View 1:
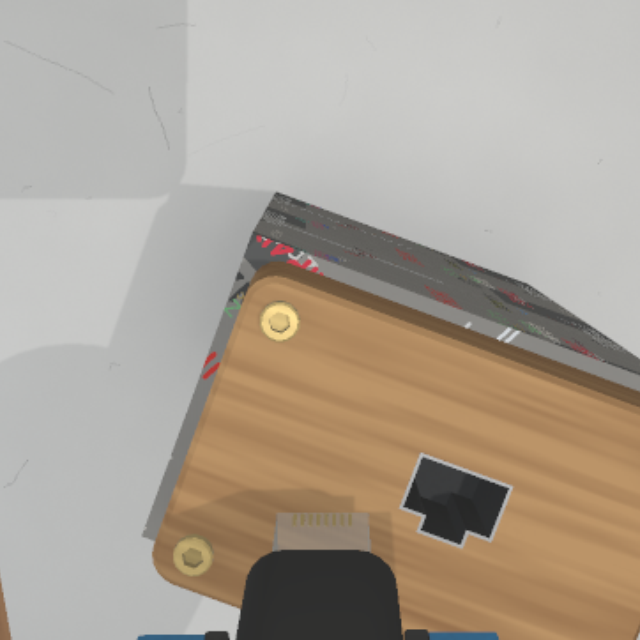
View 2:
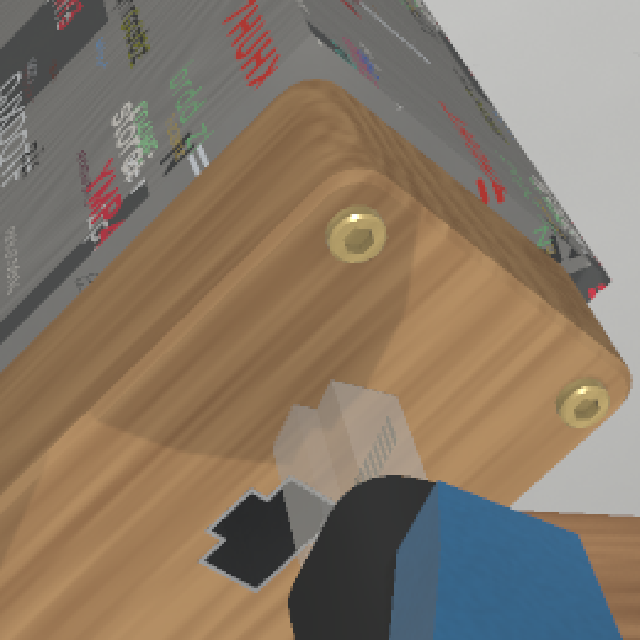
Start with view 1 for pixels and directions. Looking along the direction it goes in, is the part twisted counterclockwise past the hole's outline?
Yes.
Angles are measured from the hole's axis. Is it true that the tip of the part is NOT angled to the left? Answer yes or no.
yes
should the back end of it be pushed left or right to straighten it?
right
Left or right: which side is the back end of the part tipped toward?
Left
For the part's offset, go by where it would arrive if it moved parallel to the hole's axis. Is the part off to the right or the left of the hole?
It's off to the left.
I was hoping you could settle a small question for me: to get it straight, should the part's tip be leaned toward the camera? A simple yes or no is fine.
No
